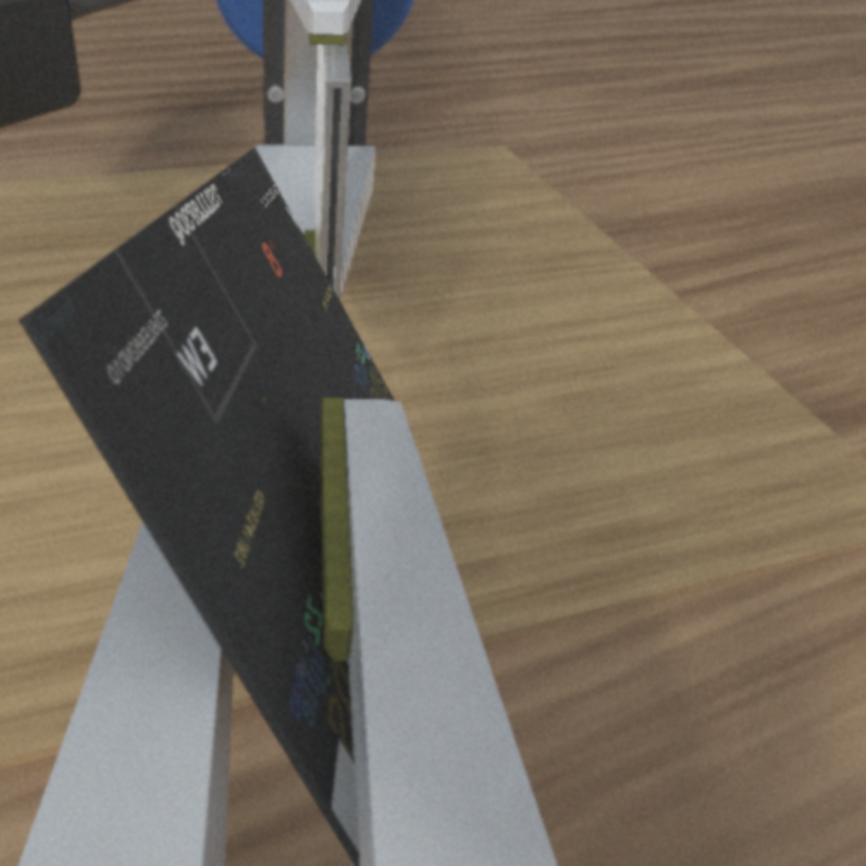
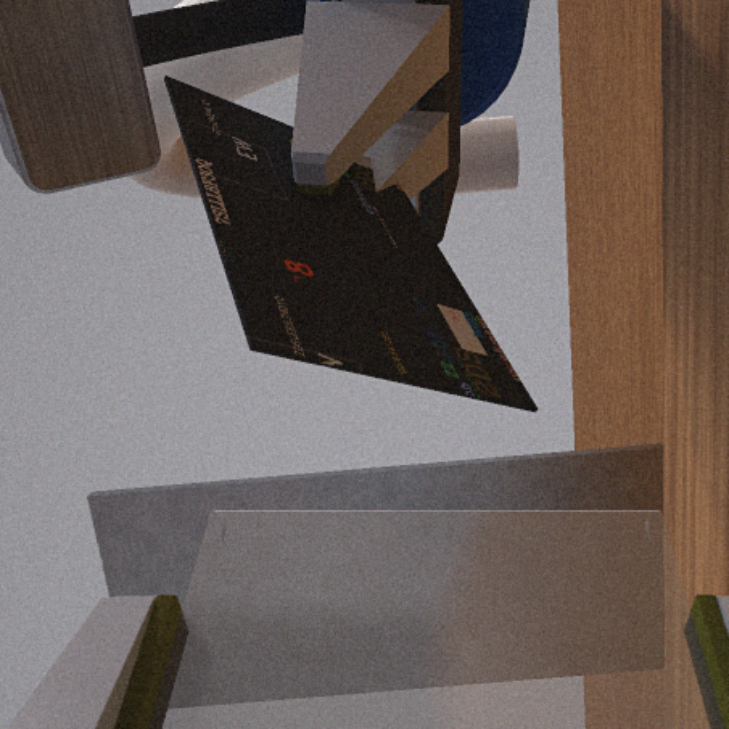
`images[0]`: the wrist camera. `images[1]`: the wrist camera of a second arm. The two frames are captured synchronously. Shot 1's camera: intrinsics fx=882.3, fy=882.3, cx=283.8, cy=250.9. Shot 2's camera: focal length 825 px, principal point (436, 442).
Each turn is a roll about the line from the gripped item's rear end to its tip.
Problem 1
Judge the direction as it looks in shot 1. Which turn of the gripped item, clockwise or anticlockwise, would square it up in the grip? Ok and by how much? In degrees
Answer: 30° clockwise
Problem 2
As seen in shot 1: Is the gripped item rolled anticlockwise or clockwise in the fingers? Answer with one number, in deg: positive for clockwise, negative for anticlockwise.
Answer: -30
